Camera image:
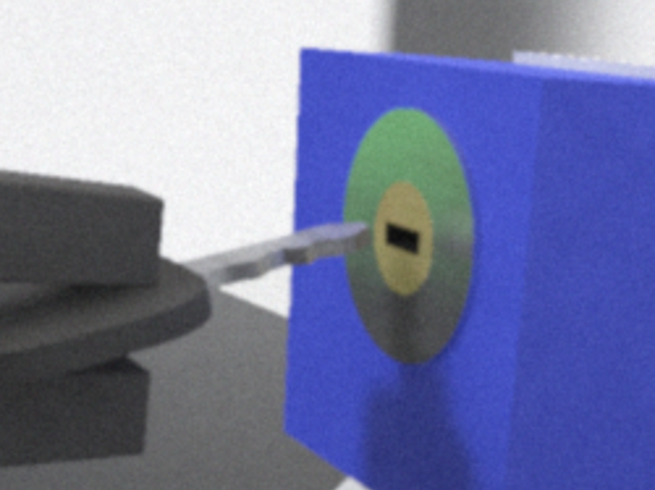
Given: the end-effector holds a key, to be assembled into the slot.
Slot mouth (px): (402, 238)
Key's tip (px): (365, 232)
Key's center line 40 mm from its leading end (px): (13, 325)
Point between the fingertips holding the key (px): (137, 319)
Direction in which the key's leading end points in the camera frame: [0.82, -0.30, 0.49]
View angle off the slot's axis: 59 degrees
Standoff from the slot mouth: 5 mm
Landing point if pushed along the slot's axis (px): (404, 232)
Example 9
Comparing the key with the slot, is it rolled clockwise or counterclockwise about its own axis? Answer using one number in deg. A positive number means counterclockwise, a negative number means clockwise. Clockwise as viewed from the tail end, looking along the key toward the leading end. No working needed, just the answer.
0
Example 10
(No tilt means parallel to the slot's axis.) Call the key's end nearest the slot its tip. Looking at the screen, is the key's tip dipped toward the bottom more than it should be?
No
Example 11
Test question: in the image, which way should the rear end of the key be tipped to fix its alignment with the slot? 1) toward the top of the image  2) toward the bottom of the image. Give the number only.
1
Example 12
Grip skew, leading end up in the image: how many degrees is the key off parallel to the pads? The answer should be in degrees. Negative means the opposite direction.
+17
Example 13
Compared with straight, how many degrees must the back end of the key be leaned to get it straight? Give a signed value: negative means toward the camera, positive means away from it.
-3°
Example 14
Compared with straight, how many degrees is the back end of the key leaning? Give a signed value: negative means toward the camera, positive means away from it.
+3°
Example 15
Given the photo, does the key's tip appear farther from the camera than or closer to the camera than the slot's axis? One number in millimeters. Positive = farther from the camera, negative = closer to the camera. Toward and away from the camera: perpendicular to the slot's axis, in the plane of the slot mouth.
0
